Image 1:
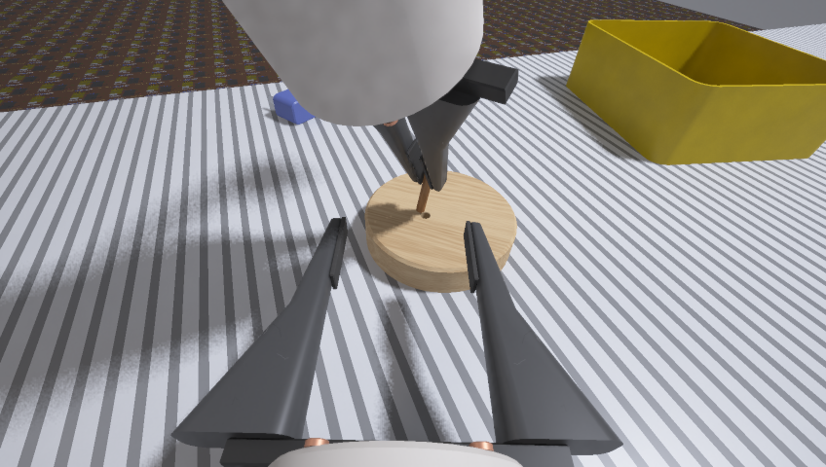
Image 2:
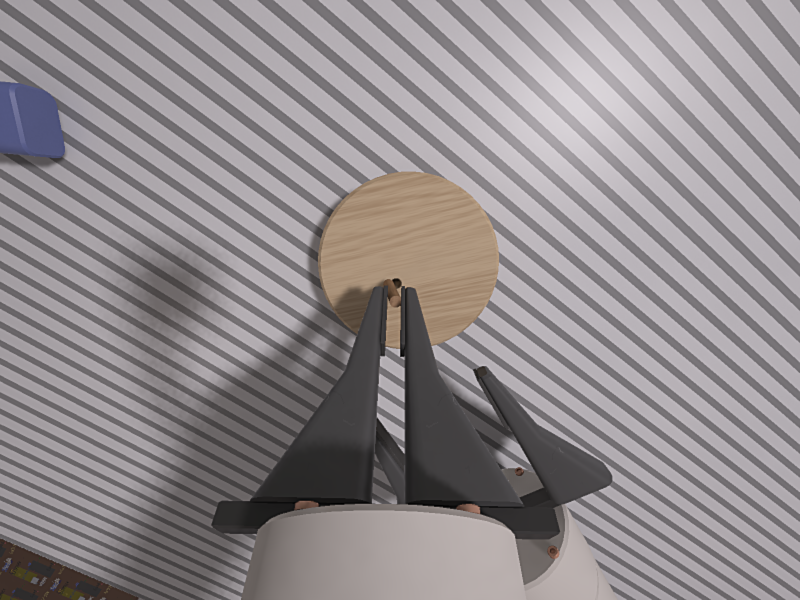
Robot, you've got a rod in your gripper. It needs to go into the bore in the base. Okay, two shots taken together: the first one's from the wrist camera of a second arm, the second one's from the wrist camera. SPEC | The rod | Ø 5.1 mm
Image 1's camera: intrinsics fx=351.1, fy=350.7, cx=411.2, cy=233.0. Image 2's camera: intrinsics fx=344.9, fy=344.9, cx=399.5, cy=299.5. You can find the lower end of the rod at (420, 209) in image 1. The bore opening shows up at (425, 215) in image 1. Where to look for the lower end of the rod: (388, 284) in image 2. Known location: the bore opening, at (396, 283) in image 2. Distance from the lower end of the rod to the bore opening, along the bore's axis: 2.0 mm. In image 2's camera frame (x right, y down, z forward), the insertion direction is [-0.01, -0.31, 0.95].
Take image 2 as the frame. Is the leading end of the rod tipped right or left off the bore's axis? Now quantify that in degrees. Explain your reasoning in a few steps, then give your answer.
Leading end at (388, 284)
30 mm back along its center line: (395, 301)
If it were straight, that would be at (386, 303)
The difference has a component of 9.2 px right
At about 2.46 px/mm, that's 9.2 / 2.46 = 3.7 mm
Its back end leans asin(3.7 / 30) = 7° that way, so its leading end points left
Answer: Left, 7°
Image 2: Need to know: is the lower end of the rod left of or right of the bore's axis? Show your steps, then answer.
Leading end at (388, 284), bore at (396, 283)
Gap along the axis ≈ 2.0 mm
Pushed straight in, it lands at (388, 283)
Its miss has a component of 7.6 px left
Scale that way ≈ 2.02 px/mm
Offset = 7.6 / 2.02 = 3.8 mm
Answer: Left
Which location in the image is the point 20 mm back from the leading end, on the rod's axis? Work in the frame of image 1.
(427, 183)
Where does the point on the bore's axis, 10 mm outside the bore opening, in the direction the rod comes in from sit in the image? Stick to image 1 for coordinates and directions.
(426, 201)
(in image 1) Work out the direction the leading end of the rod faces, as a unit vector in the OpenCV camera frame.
[-0.16, 0.67, 0.72]
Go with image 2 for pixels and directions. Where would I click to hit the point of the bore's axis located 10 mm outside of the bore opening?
(395, 289)
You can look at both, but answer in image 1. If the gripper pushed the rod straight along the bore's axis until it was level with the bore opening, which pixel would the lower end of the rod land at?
(420, 212)
